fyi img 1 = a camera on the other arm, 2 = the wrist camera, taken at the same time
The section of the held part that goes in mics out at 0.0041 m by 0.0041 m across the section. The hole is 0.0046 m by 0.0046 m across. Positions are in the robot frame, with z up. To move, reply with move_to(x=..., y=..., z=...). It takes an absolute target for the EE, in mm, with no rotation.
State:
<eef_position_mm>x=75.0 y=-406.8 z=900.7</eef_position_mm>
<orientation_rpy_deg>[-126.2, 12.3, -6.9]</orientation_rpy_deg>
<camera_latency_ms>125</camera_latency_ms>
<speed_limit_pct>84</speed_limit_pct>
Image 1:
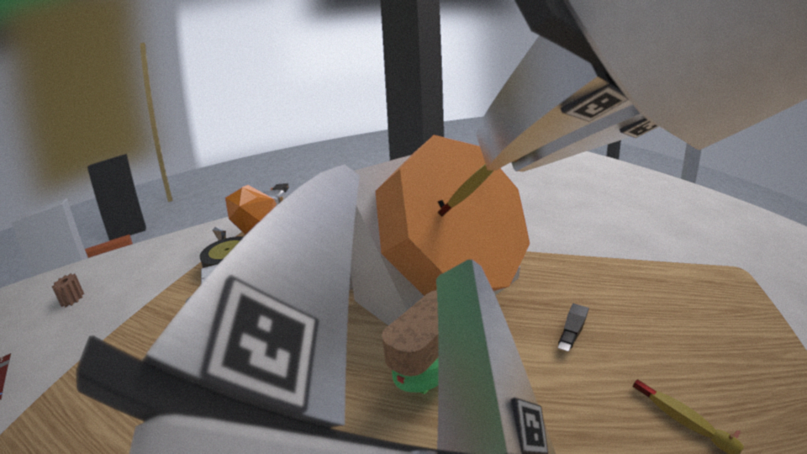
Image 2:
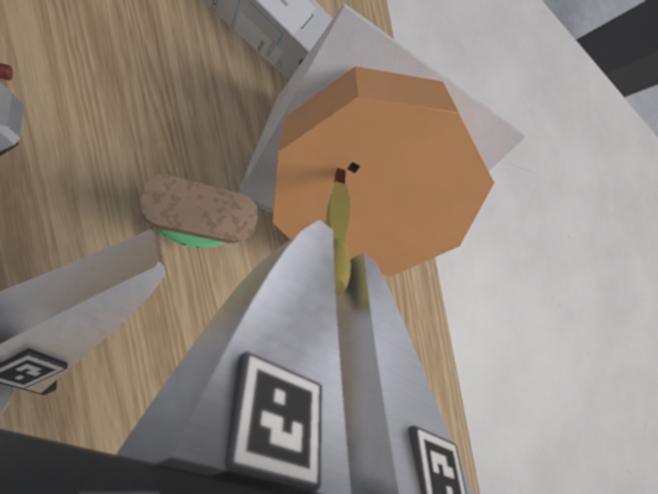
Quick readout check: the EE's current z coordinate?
900.7 mm
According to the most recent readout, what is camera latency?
125 ms
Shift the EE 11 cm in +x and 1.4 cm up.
move_to(x=185.0, y=-406.8, z=914.7)
